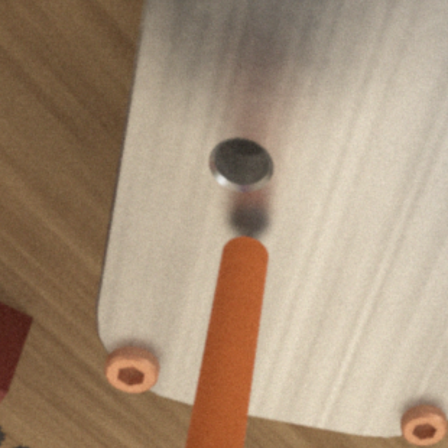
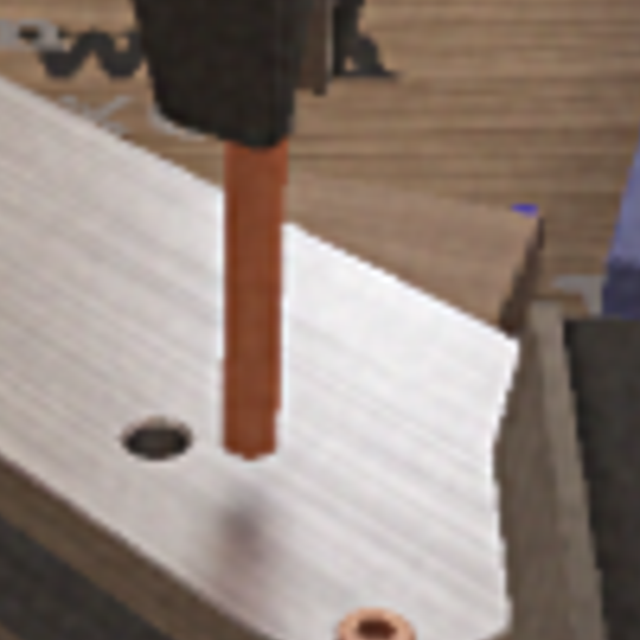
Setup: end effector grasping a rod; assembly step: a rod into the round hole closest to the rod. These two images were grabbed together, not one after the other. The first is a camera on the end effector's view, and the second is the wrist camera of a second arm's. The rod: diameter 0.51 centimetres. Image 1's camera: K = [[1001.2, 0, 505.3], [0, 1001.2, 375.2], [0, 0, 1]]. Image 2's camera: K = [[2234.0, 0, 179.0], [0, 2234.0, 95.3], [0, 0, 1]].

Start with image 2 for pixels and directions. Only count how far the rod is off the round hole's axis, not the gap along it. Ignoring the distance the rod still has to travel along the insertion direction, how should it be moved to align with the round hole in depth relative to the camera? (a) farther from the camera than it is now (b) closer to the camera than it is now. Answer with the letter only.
a

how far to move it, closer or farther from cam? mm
farther, 5 mm

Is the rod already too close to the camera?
Yes

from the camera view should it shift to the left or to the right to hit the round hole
to the left

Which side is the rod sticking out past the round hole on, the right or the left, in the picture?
right
